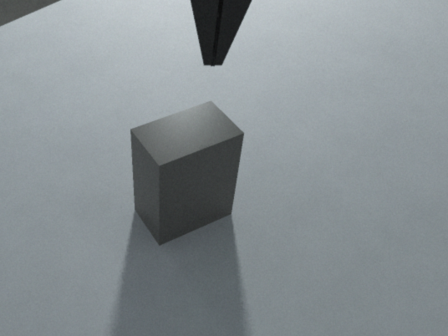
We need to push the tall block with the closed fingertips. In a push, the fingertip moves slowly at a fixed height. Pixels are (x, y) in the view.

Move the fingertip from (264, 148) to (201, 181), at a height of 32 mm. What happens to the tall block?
It slides, and turns clockwise by about 30° (seen from above).
